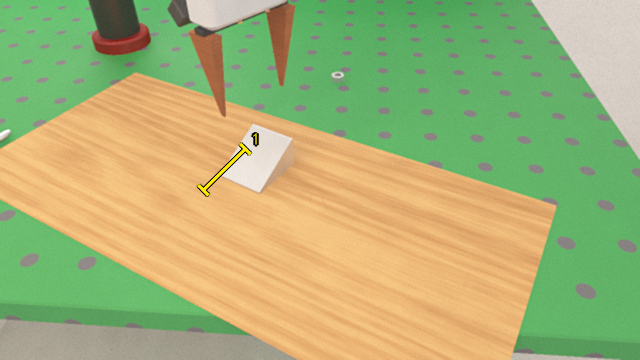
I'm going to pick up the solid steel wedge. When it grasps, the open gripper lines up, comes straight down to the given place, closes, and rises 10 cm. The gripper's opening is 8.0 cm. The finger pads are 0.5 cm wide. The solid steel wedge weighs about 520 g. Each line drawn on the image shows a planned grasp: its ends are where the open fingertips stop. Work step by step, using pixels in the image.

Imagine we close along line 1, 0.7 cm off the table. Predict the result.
Open fingertips: (203, 190) and (245, 148)
Way in: a finger hits the solid steel wedge at (245, 135).
Answer: A finger hits the solid steel wedge on the way in.
